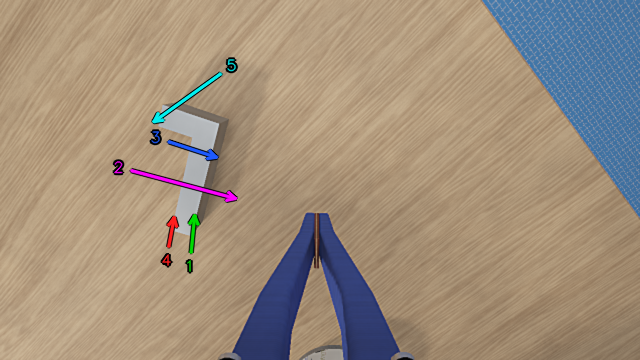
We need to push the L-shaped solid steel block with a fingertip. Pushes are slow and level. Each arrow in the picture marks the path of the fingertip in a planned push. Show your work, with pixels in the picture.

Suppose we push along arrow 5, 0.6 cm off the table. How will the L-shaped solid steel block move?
Center of mass: (197, 163)
Path: (220, 74) to (154, 121)
Looking along the push, its line passes 4.4 cm right of the center of mass.
Pushing on the right turns it counterclockwise.
Answer: It slides, and turns counterclockwise by about 30° (seen from above).
